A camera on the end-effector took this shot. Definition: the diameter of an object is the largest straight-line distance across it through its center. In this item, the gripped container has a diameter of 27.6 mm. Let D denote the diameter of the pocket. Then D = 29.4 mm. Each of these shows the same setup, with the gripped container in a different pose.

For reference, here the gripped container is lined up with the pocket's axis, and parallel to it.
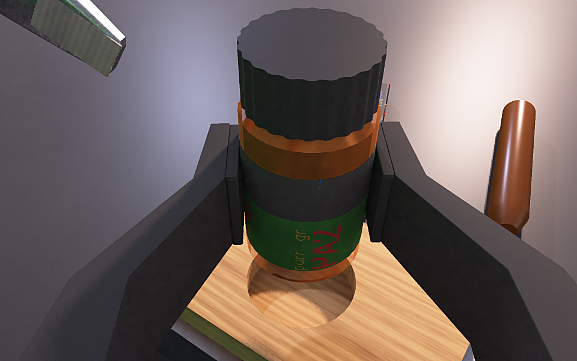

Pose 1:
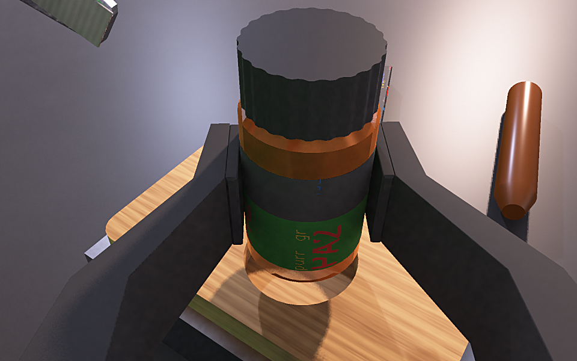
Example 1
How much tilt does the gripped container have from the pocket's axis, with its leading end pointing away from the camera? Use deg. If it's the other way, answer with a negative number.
0

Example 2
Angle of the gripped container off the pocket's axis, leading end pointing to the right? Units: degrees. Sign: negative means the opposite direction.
0

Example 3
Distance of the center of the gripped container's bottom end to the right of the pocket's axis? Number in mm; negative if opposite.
+0.4

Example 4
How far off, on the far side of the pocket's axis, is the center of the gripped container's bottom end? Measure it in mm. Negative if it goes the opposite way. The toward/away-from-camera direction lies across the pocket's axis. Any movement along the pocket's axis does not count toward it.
-0.4

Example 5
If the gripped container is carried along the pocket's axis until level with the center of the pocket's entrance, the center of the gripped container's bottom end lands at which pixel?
[302, 256]

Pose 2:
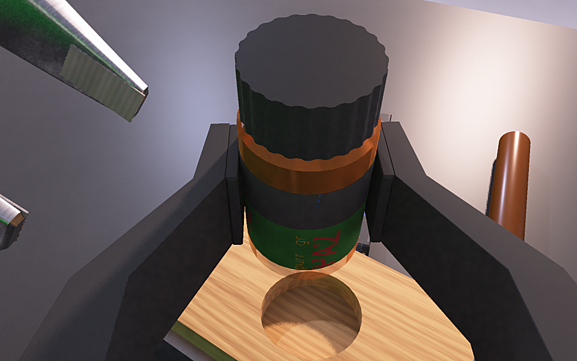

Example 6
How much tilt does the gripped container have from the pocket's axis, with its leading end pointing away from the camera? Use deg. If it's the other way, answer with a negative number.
+8

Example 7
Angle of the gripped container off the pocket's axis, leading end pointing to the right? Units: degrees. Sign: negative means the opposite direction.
0

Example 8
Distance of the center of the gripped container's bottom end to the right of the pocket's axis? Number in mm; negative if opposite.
-3.4

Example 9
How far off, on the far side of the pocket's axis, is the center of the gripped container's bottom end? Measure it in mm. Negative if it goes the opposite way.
+2.1

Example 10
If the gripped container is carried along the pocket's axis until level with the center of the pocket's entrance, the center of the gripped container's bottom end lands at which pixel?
[300, 305]
